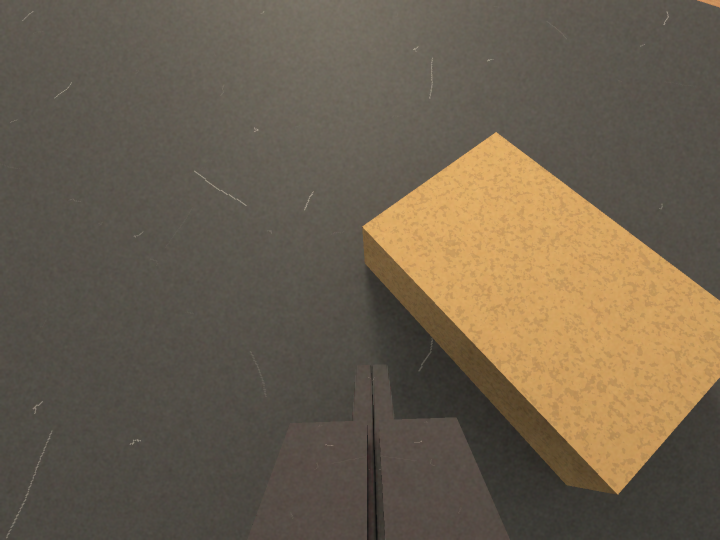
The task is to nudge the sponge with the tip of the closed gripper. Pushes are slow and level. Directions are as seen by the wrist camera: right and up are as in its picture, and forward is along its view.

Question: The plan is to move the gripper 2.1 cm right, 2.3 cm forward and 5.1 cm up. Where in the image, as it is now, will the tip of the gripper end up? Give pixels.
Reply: (428, 232)

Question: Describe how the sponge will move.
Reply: It slides, and turns clockwise by about 30° (seen from above).

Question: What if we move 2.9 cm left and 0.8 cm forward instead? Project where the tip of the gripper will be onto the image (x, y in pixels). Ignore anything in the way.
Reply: (281, 390)
